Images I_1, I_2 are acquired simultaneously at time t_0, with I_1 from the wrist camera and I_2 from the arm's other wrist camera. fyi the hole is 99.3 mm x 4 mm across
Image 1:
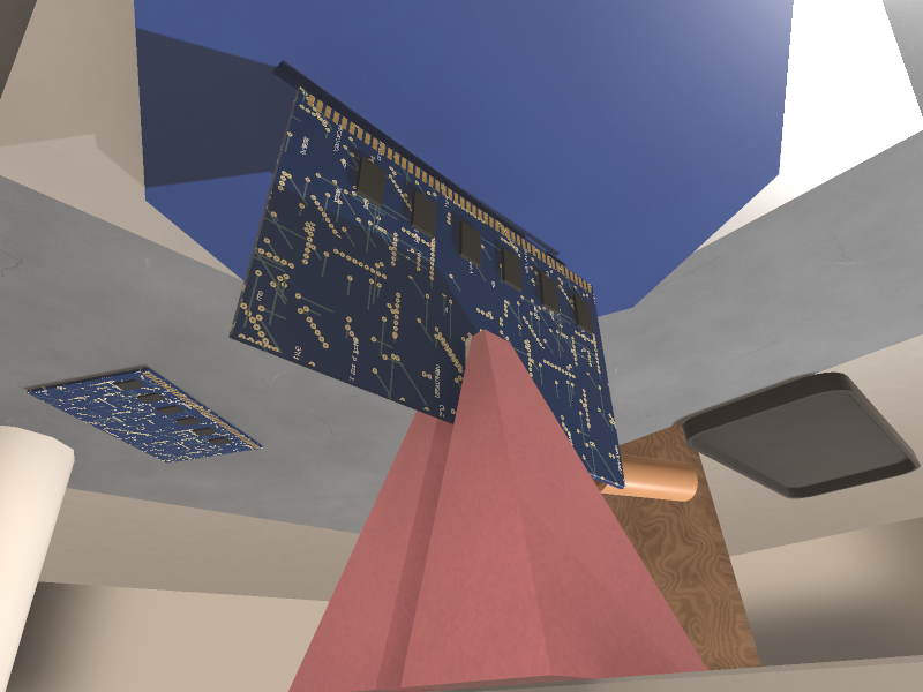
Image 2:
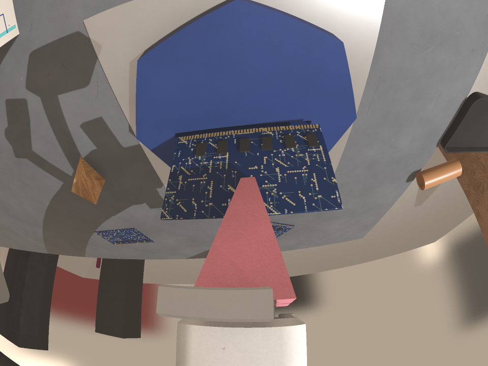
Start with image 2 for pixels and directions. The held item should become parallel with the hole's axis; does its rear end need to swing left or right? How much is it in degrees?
Right, 4°
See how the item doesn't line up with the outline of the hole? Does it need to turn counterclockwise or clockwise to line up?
clockwise
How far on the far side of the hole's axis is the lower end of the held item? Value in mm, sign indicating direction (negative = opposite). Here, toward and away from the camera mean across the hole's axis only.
-5
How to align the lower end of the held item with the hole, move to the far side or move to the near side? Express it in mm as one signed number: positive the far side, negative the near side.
5
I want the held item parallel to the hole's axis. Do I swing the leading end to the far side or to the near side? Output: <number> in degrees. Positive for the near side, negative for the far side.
-1
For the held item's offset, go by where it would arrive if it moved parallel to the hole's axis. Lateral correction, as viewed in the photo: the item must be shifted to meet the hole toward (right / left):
Left
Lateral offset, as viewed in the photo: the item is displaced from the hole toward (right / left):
Right
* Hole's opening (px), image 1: (447, 188)
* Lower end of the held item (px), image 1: (470, 205)
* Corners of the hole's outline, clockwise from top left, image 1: (283, 62), (565, 264), (555, 271), (273, 75)
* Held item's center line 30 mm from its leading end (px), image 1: (472, 297)
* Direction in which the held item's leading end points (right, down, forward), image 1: [0.00, -0.83, 0.56]
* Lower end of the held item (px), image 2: (247, 129)
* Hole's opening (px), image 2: (242, 128)
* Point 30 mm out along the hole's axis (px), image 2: (245, 159)
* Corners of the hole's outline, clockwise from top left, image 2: (174, 134), (310, 121), (309, 125), (175, 138)
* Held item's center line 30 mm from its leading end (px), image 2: (247, 164)
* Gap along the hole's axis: 8 mm
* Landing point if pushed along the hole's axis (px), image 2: (246, 122)
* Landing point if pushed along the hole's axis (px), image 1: (468, 184)
